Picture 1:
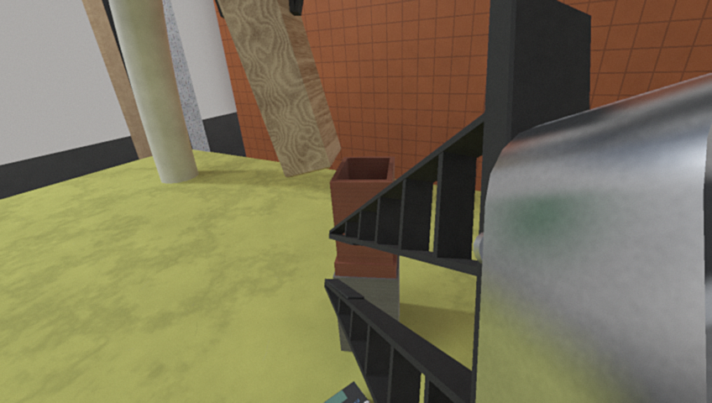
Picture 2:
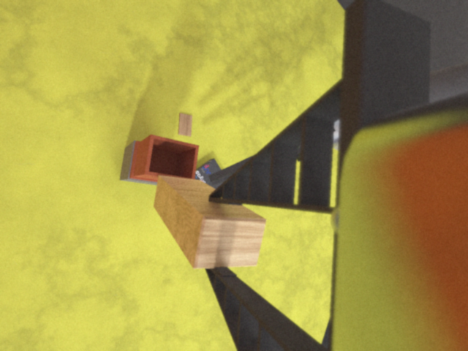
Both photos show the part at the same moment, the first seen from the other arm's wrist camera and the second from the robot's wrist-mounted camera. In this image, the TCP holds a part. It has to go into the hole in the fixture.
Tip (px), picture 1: (316, 163)
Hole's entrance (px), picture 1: (365, 167)
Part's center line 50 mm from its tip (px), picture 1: (288, 81)
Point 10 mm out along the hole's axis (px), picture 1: (364, 152)
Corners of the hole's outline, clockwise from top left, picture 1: (347, 158), (390, 157), (386, 179), (335, 179)
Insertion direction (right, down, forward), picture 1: [0.05, 0.91, 0.42]
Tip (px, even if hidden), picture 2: (177, 192)
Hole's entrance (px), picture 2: (173, 159)
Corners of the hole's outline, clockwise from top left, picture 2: (153, 138), (196, 147), (191, 178), (148, 171)
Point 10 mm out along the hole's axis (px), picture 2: (177, 158)
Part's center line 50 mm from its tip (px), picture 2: (195, 208)
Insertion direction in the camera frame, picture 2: [-0.50, 0.03, 0.86]
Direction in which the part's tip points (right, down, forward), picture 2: [-0.45, -0.18, 0.88]
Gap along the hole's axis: 5 mm
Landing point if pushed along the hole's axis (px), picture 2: (175, 192)
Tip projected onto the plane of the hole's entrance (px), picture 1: (316, 171)
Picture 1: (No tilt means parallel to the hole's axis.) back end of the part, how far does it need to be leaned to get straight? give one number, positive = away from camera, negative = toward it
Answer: -4°
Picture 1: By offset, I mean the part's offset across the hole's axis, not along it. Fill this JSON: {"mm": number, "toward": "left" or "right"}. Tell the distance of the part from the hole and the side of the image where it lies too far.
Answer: {"mm": 30, "toward": "left"}
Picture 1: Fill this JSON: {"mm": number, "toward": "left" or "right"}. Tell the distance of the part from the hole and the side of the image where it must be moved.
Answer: {"mm": 30, "toward": "right"}
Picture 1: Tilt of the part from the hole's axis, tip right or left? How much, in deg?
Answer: Right, 12 degrees
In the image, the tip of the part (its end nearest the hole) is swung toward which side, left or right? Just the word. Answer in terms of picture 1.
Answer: right
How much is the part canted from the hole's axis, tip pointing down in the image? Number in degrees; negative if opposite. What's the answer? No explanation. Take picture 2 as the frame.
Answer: -12
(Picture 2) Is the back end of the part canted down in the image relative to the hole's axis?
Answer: Yes
